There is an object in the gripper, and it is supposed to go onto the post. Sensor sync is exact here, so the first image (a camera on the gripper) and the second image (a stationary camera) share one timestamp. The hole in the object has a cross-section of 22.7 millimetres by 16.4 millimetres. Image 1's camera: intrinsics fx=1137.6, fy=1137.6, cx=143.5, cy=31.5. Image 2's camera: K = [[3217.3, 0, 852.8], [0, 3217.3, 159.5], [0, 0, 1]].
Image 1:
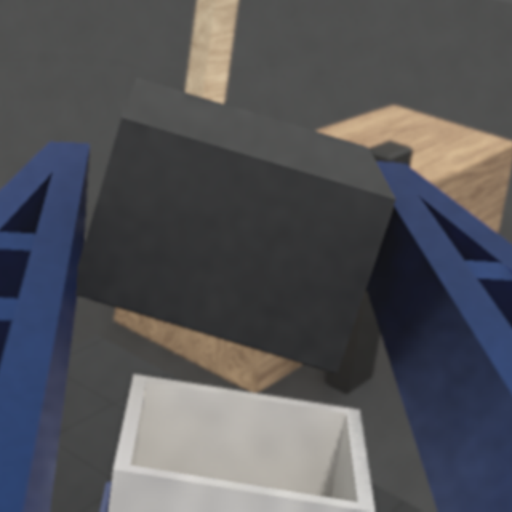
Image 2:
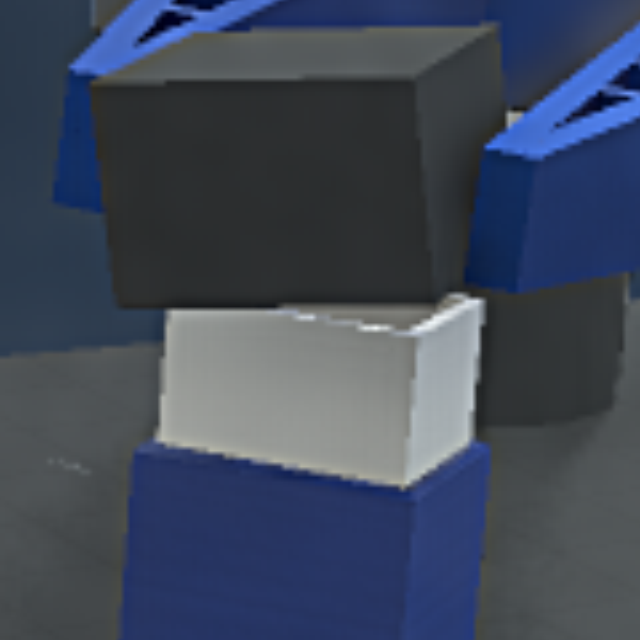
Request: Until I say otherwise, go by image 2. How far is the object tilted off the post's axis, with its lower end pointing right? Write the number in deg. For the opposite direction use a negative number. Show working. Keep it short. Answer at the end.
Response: Lower end at (321, 274)
10 mm back along its center line: (308, 149)
If it were straight, that would be at (332, 149)
The difference has a component of 23.4 px left
At about 13.09 px/mm, that's 23.4 / 13.09 = 1.8 mm
Its back end leans asin(1.8 / 10) = 10° that way, so its lower end points right
Answer: 10
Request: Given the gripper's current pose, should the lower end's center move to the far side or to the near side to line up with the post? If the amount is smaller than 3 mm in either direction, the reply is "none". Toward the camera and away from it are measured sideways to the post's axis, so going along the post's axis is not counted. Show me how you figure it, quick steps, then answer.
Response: Image 2: lower end at (321, 274), post at (329, 297)
Image 1: lower end at (203, 296), post at (244, 437)
Let g be the gap along the axis, d the offset away from image 2's camera, and s the offset to the right in image 2
s ≈ -0.7 mm
In image 2 it looks 1.7 mm out along the axis: 0.97 g + 0.23 d = 1.7
In image 1 it looks 12.6 mm out along the axis: 0.85 g - 0.48 d - 0.23 s = 12.6
Solving: g = 5.6 mm, d = -16.1 mm
Answer: far side
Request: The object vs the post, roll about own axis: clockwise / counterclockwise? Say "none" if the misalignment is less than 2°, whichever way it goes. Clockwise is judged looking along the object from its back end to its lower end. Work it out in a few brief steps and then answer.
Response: Across its lower end, its midline runs from (168, 275) to (478, 273)
Matched to the post, that would run from (169, 274) to (477, 274)
So it's rolled about 1° counterclockwise
Answer: none
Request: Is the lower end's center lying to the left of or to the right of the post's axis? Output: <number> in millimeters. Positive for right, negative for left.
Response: -0.7
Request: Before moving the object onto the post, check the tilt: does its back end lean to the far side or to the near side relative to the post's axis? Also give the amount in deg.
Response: 1° to the near side
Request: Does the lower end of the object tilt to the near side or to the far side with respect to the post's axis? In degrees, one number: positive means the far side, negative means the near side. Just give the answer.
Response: 1
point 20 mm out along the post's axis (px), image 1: (276, 230)
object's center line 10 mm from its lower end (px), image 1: (232, 204)
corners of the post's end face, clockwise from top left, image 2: (168, 294), (246, 260), (483, 299), (418, 336)
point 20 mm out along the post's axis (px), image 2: (349, 60)
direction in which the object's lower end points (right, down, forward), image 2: [0.06, 0.97, 0.22]
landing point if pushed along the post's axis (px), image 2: (315, 344)
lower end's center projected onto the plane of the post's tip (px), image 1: (197, 346)
